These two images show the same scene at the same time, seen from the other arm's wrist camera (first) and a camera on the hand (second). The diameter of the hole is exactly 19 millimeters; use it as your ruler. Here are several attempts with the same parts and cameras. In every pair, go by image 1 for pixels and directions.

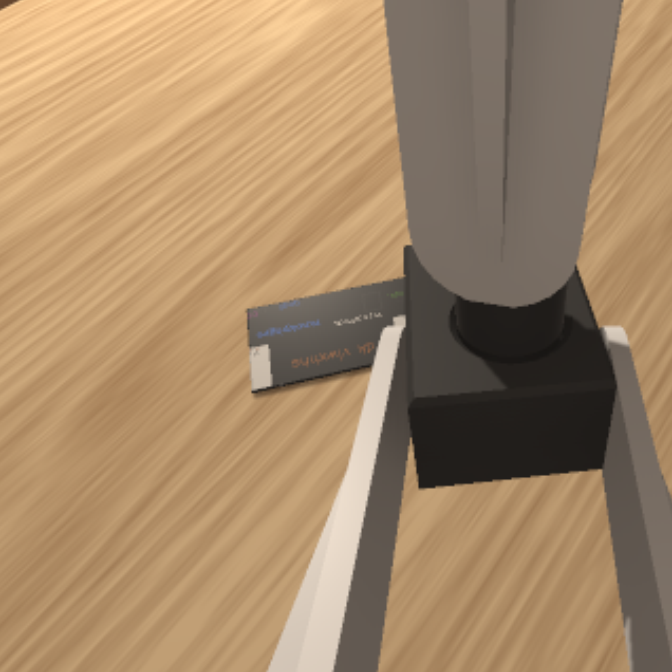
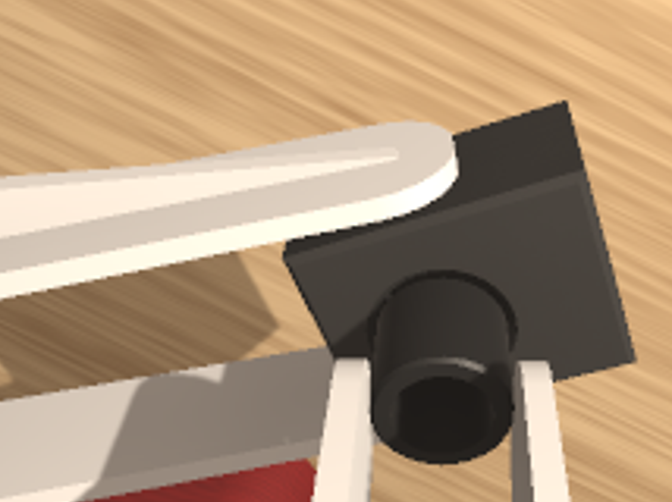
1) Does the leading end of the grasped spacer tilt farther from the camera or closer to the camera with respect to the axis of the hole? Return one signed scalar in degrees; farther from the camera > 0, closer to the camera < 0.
0

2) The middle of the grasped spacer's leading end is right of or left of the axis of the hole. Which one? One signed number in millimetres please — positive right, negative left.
-0.1

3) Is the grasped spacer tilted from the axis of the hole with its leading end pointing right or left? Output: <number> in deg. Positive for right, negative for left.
0

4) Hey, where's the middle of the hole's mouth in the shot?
(510, 318)

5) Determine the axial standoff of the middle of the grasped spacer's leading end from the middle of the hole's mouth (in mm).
0.2

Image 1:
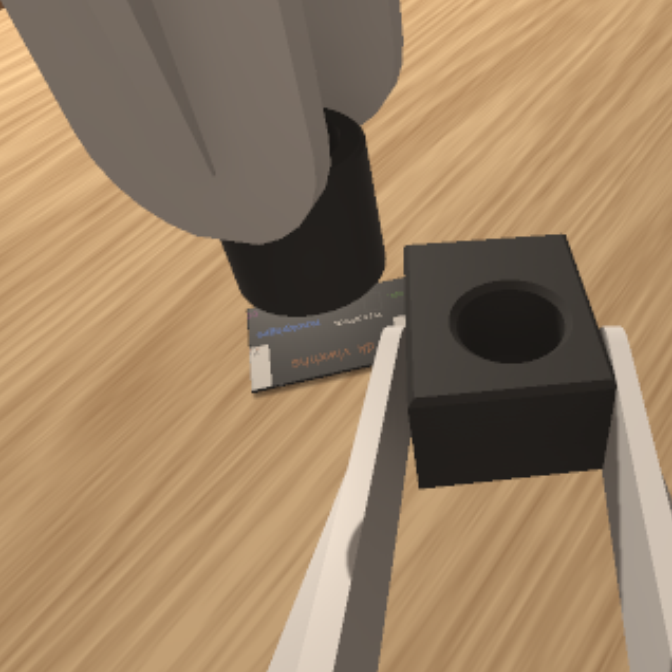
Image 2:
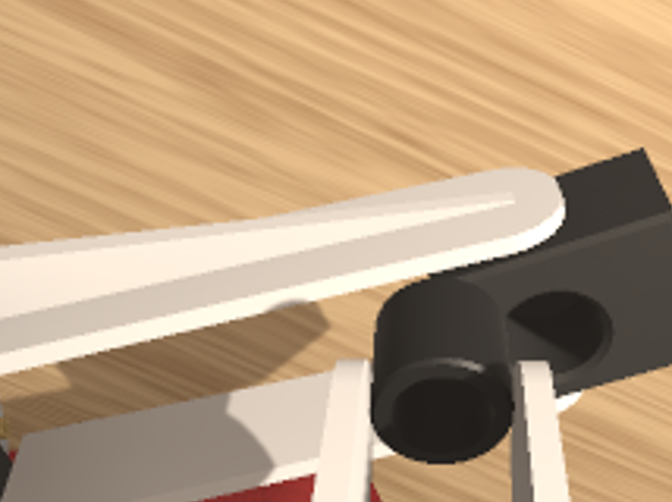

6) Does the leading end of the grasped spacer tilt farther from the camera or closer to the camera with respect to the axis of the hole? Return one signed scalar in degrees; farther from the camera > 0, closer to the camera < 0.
2

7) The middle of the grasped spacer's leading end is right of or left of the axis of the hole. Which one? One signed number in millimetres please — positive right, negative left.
-28.1

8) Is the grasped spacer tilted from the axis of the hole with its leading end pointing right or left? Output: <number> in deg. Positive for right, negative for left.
1

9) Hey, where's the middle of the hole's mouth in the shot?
(510, 318)

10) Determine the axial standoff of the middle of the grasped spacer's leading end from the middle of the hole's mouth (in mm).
24.4

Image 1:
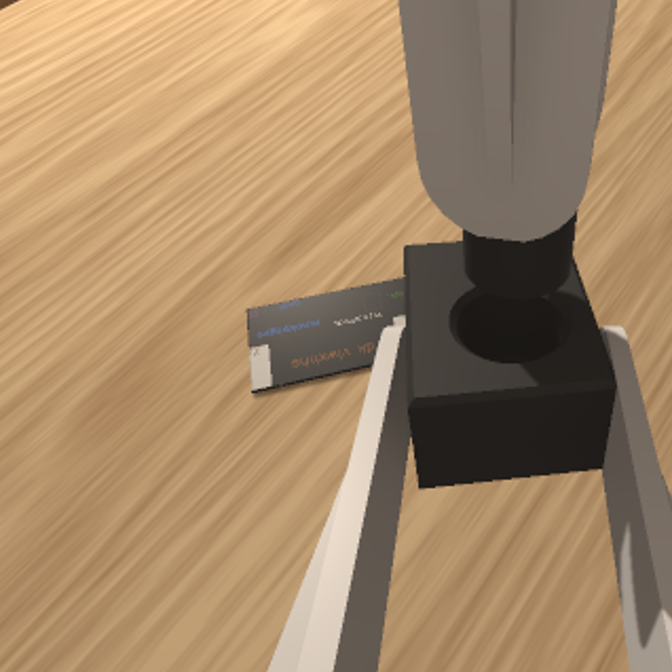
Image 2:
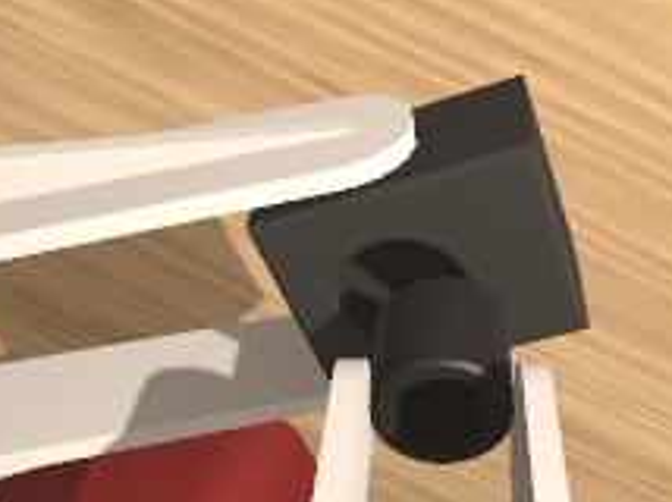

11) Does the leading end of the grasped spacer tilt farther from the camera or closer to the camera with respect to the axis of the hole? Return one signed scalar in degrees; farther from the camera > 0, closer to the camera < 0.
0

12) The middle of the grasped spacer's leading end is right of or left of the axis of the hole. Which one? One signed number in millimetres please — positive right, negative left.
0.9

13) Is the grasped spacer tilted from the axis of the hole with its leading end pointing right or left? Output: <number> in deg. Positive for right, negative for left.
-1

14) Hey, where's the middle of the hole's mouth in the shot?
(510, 318)

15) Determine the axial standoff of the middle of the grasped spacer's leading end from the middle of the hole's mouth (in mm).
7.3

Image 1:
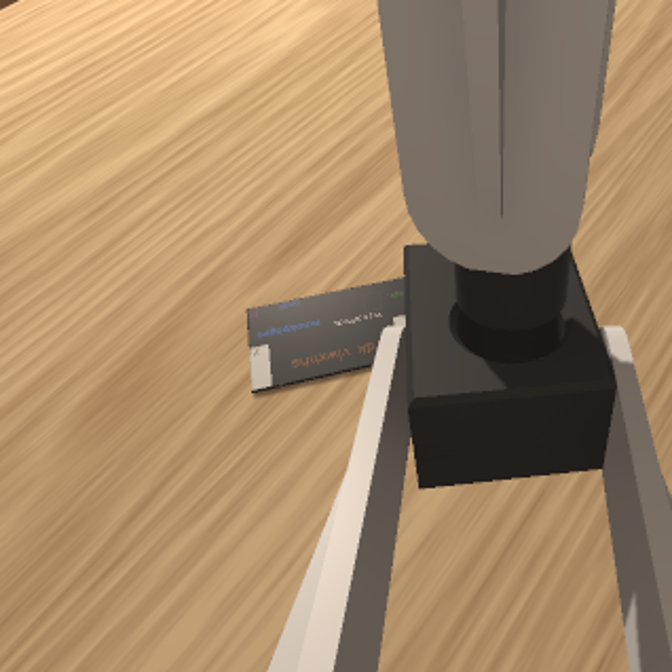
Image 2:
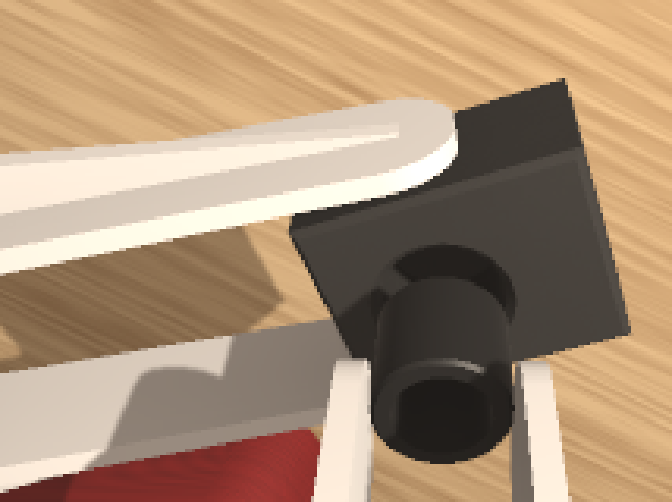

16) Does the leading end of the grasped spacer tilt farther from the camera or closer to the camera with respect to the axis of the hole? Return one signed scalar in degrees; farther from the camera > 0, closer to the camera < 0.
0

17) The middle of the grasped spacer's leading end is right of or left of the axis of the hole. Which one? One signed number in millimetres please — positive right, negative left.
0.0

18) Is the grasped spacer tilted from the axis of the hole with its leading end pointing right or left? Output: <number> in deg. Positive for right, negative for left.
0

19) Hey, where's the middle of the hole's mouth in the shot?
(510, 318)

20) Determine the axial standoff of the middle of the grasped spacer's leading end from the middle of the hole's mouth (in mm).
6.0

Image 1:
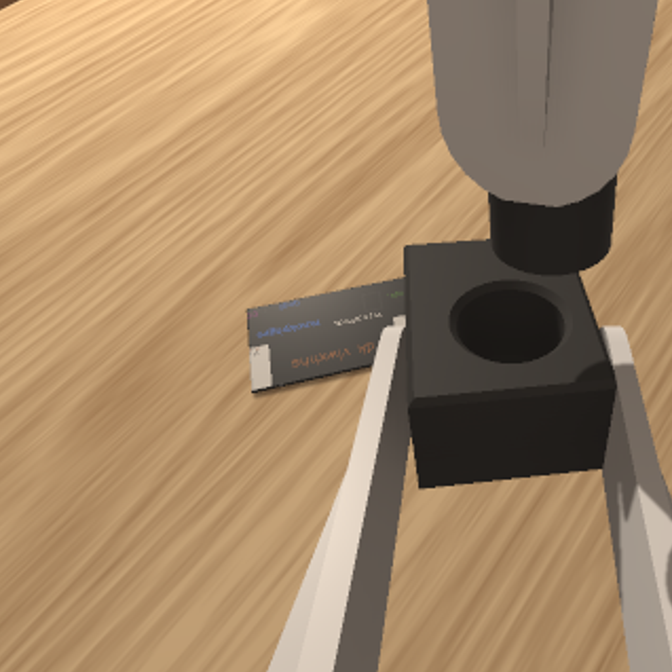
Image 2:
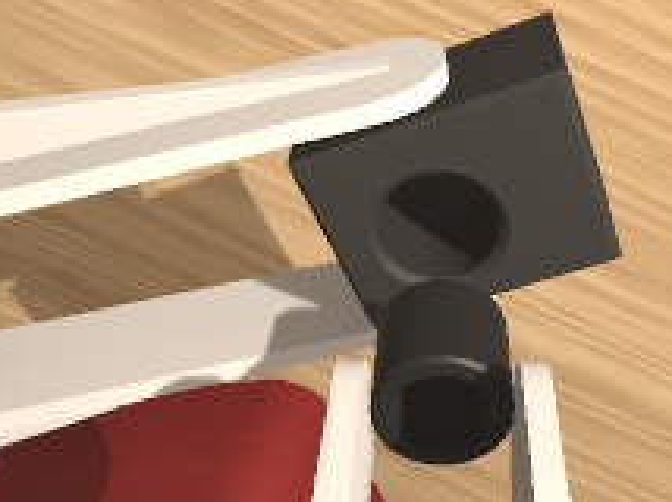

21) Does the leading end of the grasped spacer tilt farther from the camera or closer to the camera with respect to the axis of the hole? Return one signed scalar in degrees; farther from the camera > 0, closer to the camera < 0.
-1

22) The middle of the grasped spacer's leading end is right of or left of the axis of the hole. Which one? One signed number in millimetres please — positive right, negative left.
6.0

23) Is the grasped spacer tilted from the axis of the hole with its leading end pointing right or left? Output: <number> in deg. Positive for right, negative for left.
2

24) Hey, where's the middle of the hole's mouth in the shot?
(510, 318)

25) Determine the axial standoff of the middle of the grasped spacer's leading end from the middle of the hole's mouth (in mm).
17.3

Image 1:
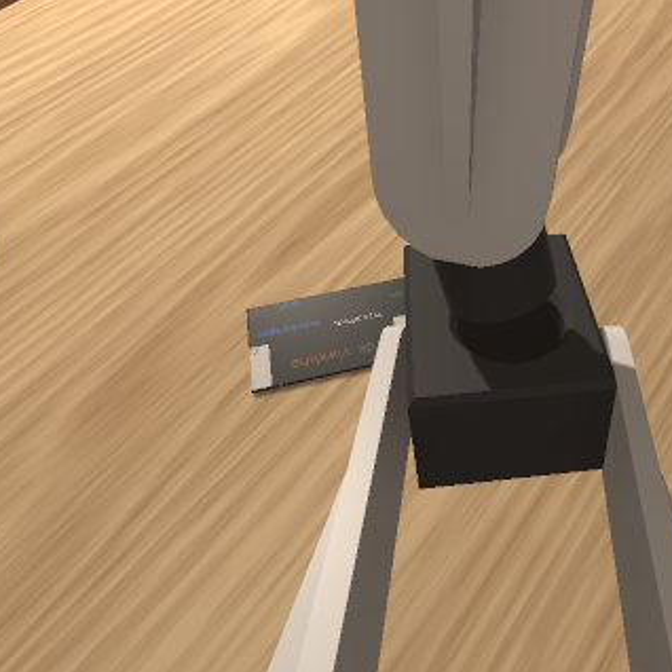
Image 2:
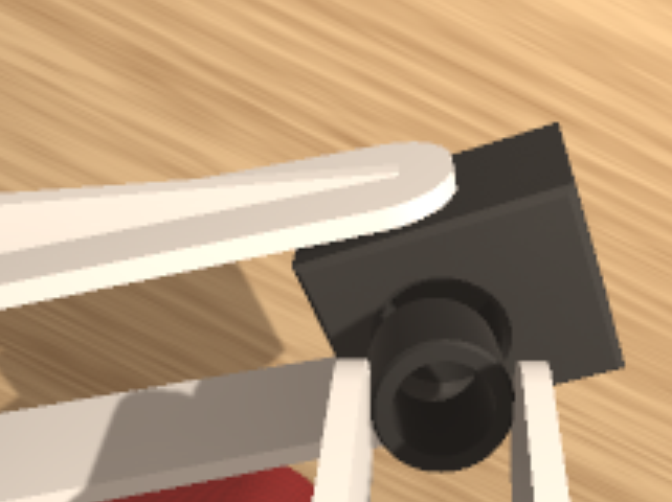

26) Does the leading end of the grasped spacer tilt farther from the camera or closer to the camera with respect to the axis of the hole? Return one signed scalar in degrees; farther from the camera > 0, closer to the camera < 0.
-8

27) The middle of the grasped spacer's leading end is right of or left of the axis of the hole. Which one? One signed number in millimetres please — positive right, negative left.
-1.6

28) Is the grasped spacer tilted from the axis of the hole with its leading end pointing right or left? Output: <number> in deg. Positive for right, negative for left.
14

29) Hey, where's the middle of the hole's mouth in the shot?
(510, 318)

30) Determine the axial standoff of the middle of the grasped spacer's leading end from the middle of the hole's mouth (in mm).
7.3
